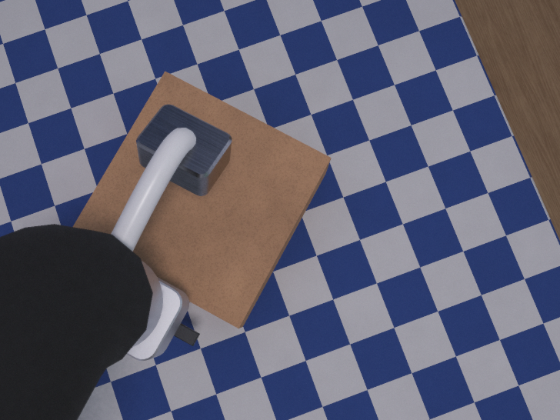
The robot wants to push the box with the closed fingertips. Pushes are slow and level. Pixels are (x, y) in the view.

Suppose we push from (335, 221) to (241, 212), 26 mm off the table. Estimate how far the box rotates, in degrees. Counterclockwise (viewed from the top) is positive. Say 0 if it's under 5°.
0
